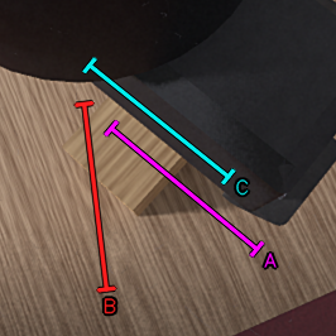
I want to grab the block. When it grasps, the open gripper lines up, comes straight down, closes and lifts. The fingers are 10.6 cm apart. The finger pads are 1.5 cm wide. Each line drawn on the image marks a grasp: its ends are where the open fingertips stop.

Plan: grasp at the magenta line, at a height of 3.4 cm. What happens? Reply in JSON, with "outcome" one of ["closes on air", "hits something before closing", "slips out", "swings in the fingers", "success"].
{"outcome": "hits something before closing"}
